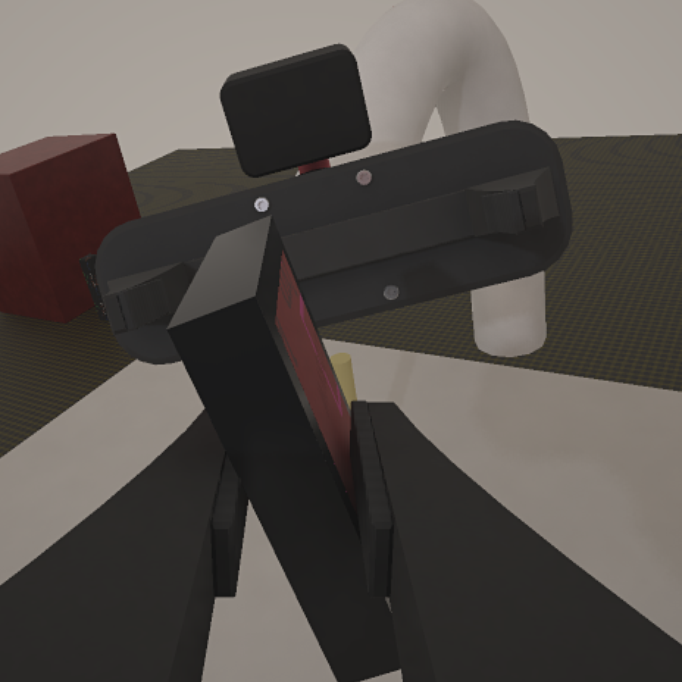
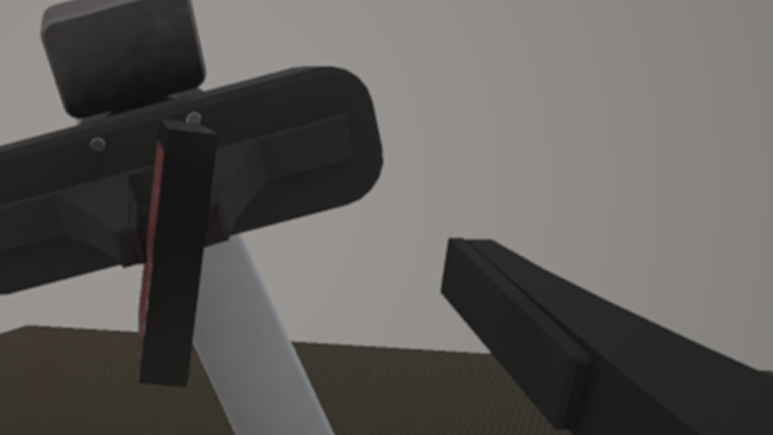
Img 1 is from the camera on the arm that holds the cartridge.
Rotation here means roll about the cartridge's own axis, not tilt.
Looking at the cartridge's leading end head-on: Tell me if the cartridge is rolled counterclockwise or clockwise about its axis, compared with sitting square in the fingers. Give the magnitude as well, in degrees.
clockwise, 21°
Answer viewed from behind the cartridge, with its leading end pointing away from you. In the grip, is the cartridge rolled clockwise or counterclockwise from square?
counterclockwise
